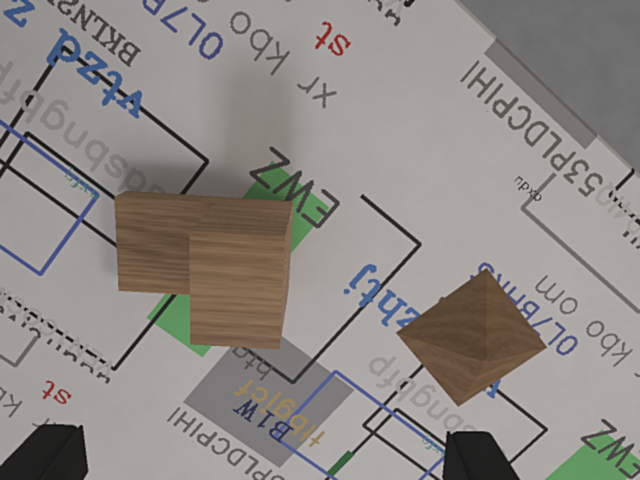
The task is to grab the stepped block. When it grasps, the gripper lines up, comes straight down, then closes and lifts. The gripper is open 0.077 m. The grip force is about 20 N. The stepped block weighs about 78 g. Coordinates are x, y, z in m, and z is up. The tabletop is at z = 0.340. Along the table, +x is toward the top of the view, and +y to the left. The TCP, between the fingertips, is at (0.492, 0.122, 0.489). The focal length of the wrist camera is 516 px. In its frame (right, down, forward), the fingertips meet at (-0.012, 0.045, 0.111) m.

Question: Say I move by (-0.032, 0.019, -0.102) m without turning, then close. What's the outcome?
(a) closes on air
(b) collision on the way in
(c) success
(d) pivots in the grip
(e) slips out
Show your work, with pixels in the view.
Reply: Open fingertips: (156, 353) and (338, 356)
Their height above the table: 0.048 m
Way in: clear.
Between the pads: nothing. They close 0.005 m to the side of it.
Answer: a
